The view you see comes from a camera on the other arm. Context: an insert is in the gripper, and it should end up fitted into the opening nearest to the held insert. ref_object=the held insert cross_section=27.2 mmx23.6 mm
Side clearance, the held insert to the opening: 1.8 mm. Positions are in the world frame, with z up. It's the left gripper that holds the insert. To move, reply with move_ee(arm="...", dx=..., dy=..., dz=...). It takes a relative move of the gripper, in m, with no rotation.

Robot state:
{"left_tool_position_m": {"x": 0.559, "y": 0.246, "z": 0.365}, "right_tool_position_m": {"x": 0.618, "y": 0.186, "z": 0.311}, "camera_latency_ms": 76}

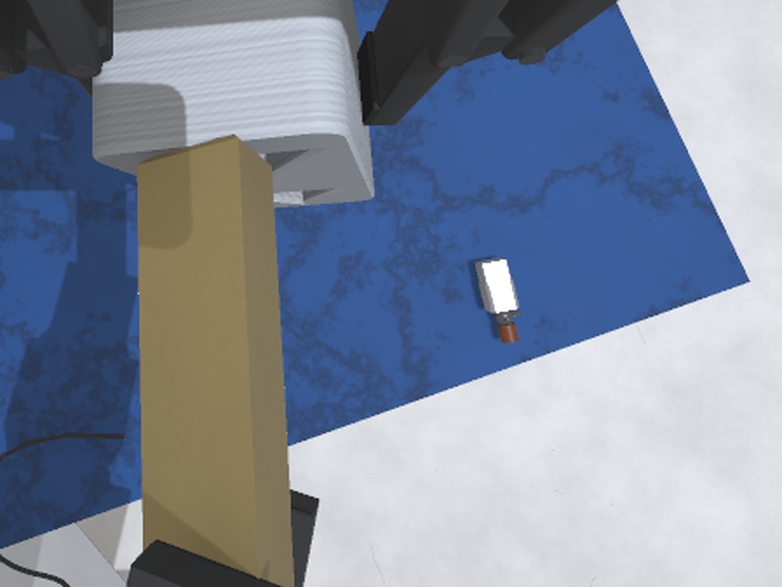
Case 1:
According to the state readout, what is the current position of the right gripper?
{"x": 0.618, "y": 0.186, "z": 0.311}
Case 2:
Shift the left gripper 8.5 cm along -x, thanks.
move_ee(arm="left", dx=-0.085, dy=0.000, dz=0.000)
